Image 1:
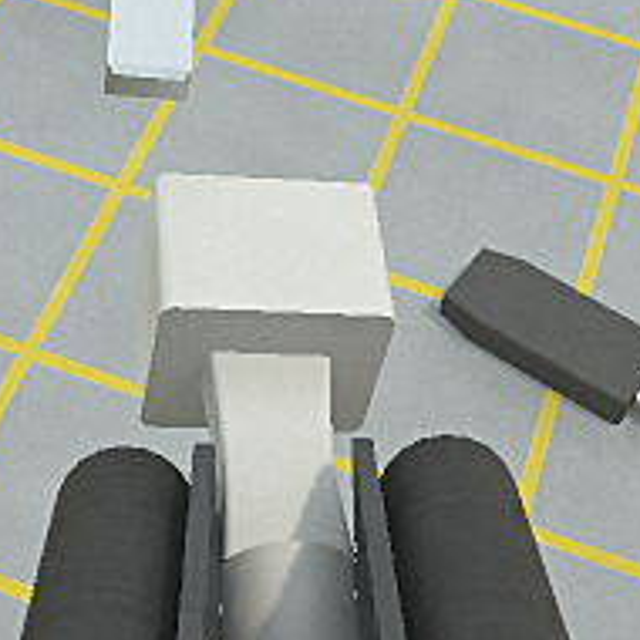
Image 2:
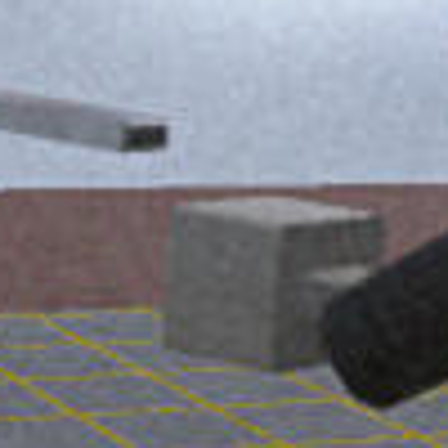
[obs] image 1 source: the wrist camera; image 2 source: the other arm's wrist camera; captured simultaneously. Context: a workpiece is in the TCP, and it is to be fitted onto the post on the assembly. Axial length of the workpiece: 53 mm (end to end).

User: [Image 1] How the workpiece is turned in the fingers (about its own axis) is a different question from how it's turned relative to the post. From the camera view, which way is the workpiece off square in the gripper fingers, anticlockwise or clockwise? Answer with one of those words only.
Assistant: clockwise
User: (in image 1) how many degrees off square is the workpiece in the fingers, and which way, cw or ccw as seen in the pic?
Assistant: 11° cw
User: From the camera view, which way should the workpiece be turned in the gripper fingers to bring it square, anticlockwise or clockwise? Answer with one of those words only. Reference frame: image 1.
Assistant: anticlockwise
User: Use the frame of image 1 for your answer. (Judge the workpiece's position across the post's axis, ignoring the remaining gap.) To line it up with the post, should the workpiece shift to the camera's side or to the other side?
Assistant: the camera's side
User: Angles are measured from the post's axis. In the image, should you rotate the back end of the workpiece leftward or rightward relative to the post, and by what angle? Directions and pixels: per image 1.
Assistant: Leftward, 5°
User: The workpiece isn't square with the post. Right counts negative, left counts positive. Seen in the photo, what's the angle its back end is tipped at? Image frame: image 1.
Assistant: -5°
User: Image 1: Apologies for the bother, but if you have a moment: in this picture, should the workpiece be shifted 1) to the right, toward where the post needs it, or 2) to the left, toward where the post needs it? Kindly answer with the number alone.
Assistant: 2
